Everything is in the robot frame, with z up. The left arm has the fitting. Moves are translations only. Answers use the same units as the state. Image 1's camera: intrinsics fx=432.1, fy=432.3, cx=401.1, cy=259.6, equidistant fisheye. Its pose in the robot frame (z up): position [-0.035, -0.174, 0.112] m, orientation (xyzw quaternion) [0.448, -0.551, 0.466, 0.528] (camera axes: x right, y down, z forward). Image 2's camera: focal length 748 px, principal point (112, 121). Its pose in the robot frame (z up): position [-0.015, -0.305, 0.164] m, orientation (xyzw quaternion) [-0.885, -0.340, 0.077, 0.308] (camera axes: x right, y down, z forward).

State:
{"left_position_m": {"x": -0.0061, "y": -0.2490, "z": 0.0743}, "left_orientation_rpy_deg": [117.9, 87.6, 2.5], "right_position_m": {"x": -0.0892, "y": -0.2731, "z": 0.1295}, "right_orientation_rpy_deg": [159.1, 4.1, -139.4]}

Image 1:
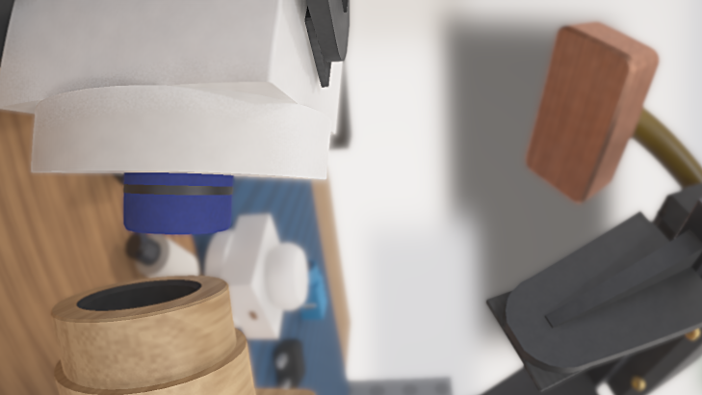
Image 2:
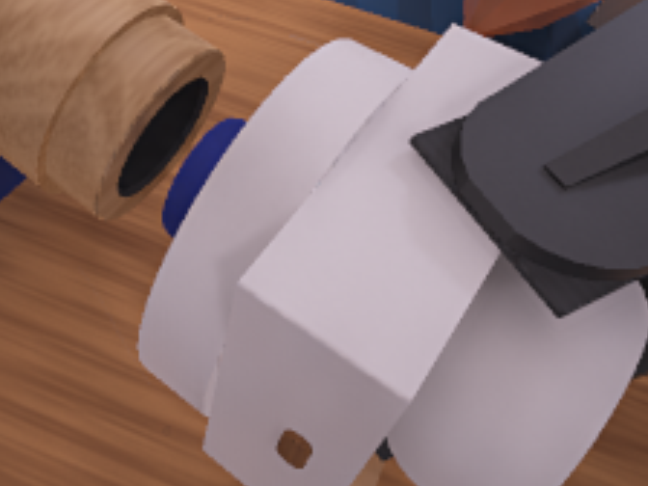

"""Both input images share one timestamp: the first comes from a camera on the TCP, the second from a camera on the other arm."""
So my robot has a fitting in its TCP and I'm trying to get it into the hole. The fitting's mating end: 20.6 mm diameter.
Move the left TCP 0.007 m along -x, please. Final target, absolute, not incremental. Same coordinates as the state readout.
{"x": -0.0131, "y": -0.2490, "z": 0.0743}
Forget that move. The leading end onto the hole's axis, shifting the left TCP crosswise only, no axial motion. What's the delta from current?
{"x": 0.0000, "y": 0.0057, "z": -0.0066}
